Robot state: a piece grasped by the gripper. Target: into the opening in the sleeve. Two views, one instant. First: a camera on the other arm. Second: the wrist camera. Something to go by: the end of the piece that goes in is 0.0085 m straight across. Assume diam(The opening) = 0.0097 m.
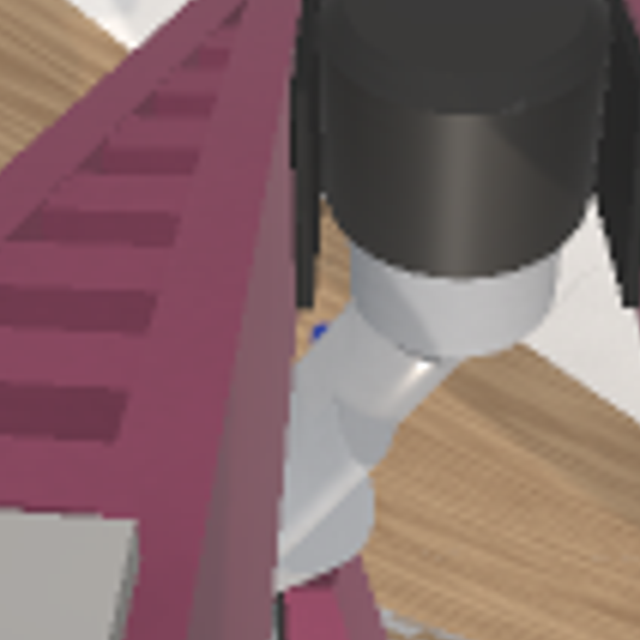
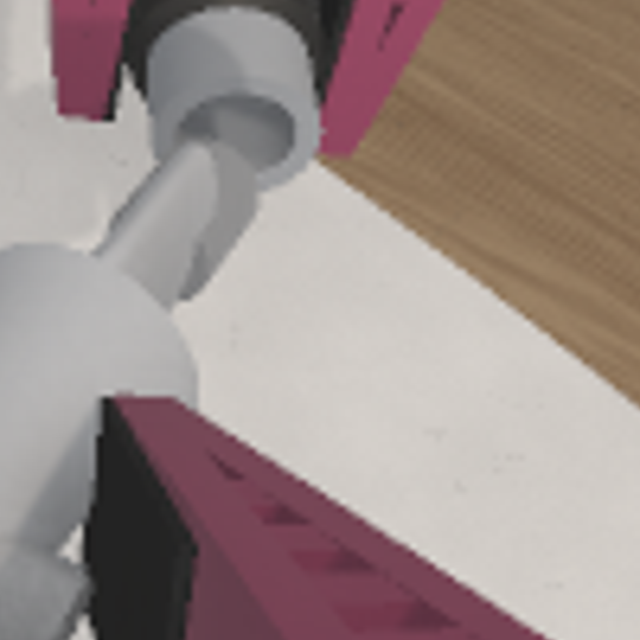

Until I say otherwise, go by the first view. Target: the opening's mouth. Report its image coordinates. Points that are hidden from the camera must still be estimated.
(453, 278)
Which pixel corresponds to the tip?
(418, 317)
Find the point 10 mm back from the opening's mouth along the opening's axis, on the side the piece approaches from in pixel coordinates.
(448, 368)
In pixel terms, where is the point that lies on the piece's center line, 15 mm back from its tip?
(315, 430)
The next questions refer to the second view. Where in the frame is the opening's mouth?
(236, 138)
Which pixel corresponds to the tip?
(212, 182)
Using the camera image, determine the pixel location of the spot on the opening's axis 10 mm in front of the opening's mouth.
(247, 234)
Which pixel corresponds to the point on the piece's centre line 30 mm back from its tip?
(17, 431)
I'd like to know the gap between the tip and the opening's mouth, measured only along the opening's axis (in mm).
4.7 mm
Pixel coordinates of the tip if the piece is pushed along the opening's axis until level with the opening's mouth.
(208, 139)
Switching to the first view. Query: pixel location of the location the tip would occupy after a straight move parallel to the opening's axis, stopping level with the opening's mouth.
(419, 273)
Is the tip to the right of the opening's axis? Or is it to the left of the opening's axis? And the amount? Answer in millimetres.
Left, 2.3 mm
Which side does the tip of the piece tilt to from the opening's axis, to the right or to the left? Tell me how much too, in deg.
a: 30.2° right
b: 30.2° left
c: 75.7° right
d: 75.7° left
a
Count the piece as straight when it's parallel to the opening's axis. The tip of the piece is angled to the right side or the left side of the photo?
It is angled to the right side.
